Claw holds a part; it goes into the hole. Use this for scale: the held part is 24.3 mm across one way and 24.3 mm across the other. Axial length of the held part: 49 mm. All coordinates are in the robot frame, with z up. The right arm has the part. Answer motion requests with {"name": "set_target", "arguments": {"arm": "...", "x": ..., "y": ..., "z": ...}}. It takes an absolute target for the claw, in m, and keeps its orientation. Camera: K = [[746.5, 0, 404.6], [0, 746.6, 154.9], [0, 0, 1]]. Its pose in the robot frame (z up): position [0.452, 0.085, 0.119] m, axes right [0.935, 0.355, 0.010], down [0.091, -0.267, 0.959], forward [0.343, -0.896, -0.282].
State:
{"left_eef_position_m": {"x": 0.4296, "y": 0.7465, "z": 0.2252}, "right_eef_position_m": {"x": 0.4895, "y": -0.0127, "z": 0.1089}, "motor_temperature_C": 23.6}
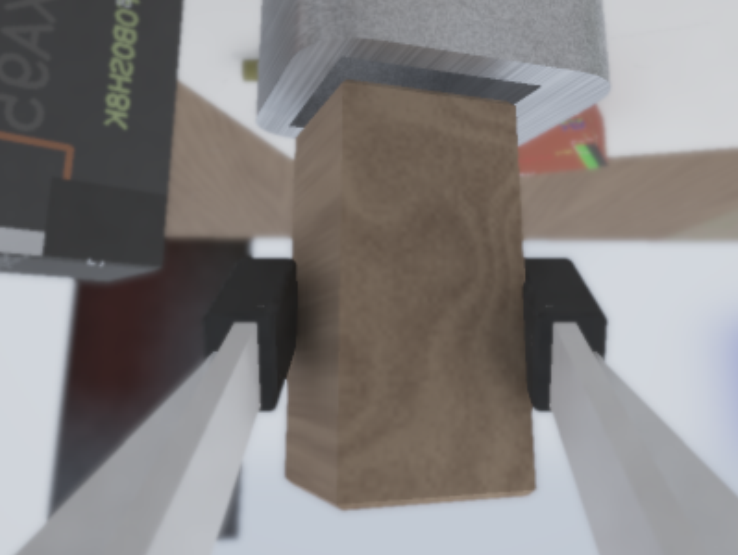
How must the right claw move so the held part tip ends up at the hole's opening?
{"name": "set_target", "arguments": {"arm": "right", "x": 0.4915, "y": -0.0146, "z": 0.1065}}
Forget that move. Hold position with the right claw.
{"name": "set_target", "arguments": {"arm": "right", "x": 0.4895, "y": -0.0127, "z": 0.1089}}
